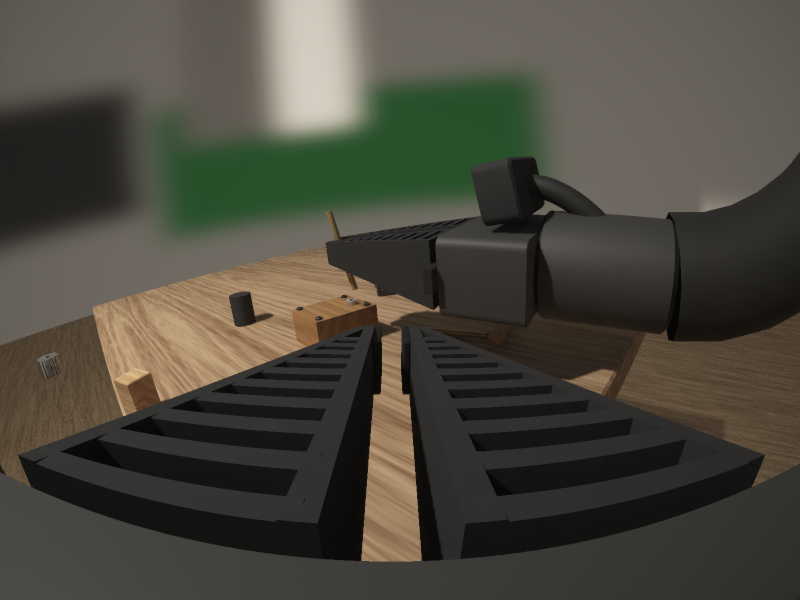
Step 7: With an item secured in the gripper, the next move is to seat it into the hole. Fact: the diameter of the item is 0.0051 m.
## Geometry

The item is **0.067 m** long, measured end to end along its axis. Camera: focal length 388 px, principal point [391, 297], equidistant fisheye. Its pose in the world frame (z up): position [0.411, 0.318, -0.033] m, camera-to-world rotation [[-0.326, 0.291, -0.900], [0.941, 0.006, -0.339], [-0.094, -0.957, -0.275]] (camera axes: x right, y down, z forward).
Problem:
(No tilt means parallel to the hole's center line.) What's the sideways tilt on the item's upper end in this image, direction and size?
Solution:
Left, 12°

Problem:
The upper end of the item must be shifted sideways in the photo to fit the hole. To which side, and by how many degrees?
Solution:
Right, 12°

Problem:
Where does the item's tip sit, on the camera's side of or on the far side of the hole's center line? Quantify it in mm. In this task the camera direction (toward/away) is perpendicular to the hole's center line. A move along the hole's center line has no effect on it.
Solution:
Can't tell exactly from this view: somewhere between 6.0 mm to the camera's side and 8.0 mm to the far side. I'd look again from closer, or from another side.

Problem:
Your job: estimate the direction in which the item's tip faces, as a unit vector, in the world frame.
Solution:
[-0.09, 0.18, -0.98]

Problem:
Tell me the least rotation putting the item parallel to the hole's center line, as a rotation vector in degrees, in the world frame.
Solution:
[-10, -5, 0]

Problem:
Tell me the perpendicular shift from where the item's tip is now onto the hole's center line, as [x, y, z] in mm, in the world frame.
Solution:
[1.0, -4.3, 0.0]

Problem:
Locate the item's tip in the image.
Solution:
[355, 289]

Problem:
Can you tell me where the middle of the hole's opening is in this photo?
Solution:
[351, 299]

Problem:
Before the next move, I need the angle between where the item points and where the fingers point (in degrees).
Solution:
101°

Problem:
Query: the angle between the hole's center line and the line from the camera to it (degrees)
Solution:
74°

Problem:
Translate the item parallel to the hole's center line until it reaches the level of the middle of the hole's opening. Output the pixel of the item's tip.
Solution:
[356, 299]
